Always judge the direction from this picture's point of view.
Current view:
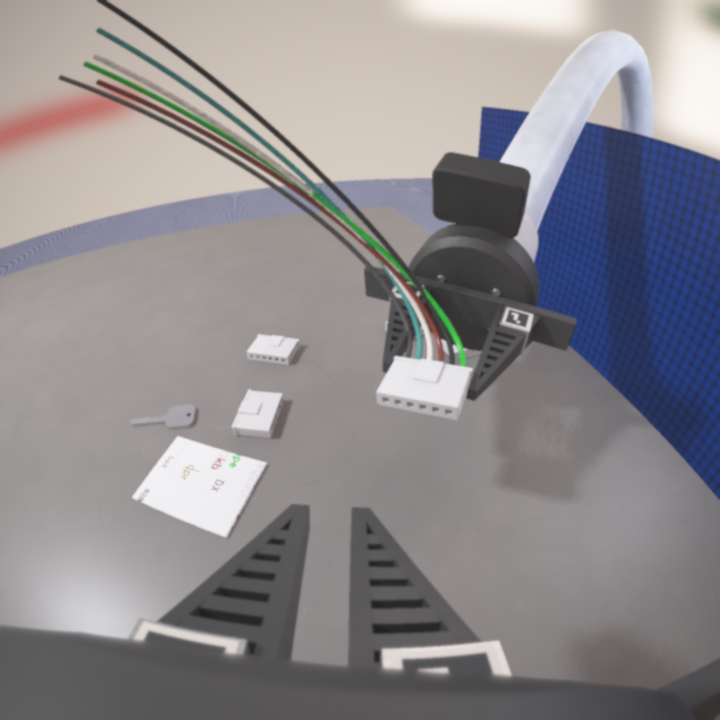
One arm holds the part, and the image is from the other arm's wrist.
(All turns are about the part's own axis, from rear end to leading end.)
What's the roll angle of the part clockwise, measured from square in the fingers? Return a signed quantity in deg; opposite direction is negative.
-7.0
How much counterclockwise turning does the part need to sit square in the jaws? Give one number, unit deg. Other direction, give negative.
-7.0
